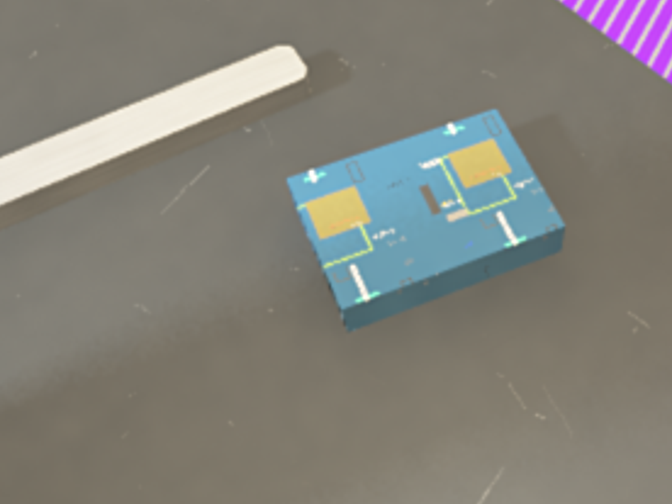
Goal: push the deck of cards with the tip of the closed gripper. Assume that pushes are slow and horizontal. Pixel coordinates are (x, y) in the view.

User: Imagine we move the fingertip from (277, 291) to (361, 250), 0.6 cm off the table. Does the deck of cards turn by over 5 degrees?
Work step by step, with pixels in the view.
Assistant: In the view, it goes mostly right.
The center of mass is at (425, 215).
The push's line passes through the center of mass.
Pushing right, through the center of mass, slides it with almost no turn.
Answer: No
